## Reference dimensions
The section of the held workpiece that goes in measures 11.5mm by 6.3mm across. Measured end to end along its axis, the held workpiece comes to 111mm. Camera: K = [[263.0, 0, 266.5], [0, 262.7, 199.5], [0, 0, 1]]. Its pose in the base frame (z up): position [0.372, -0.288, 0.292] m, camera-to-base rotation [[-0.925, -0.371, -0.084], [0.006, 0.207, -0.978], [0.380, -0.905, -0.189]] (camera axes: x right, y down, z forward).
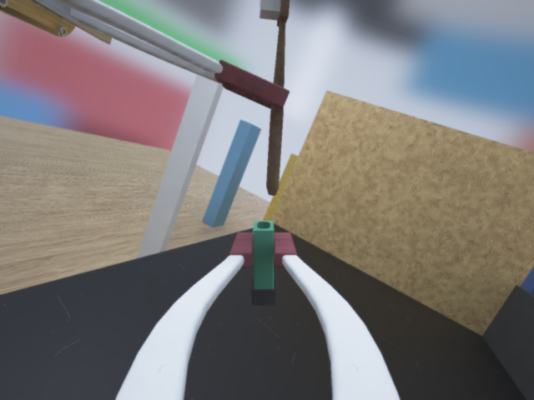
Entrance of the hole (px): (263, 225)
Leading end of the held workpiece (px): (271, 194)
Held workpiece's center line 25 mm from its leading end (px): (274, 148)
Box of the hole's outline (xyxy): [256, 221, 270, 228]
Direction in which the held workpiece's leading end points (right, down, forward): [-0.06, 0.98, 0.20]
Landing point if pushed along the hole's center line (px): (271, 225)
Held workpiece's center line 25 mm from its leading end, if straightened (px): (272, 148)

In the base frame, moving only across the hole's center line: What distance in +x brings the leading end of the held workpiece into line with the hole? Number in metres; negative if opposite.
0.004

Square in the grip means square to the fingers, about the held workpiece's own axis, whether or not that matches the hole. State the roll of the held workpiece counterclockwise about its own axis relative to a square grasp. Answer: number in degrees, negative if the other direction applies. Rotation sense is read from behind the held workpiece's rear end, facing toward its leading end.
6.6

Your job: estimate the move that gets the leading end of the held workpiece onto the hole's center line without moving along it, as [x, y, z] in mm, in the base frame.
[4.3, -0.8, -1.7]

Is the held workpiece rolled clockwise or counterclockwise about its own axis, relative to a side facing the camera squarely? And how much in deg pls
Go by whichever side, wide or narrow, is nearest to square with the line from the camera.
8.4° counterclockwise

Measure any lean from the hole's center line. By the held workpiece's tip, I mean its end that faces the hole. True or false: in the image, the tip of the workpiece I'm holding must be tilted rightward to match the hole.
True

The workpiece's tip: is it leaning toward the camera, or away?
toward

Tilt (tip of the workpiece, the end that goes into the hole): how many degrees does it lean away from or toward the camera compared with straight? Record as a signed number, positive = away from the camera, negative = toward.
-2.2°

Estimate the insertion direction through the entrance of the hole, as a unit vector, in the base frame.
[-0.38, -0.04, -0.92]
